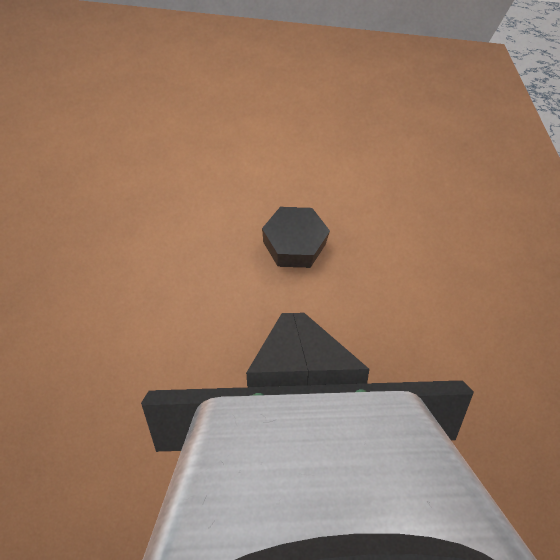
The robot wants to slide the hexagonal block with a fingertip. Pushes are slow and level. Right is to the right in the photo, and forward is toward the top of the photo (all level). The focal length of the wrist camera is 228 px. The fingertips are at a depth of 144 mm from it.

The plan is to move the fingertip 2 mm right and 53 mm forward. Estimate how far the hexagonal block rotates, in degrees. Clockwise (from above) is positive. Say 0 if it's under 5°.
0

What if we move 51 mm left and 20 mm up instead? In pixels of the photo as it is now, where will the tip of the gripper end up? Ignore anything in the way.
[202, 308]

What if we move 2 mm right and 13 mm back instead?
[295, 340]

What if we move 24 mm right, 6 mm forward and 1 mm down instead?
[328, 310]
